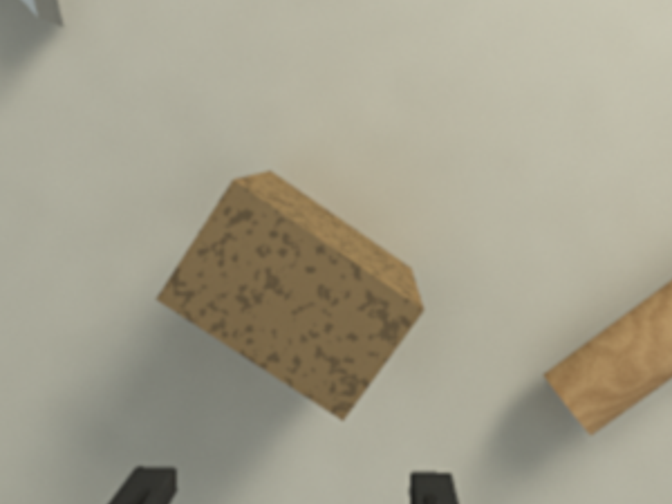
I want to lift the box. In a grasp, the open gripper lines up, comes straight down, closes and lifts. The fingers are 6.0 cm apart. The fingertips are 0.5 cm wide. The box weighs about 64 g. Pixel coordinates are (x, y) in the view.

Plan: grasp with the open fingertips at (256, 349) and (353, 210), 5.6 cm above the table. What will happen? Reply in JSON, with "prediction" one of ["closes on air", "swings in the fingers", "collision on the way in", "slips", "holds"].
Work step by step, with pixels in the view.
Way in: clear.
The fingers overlap it by 2.1 cm from their tips.
Width at the pads: 4.5 cm
Once gripped, the pads press on it head-on.
Weight: about 64 g
Center of mass: (302, 281), 0.1 cm horizontally from the middle of where it's gripped
The pads can hold that.
Answer: {"prediction": "holds"}
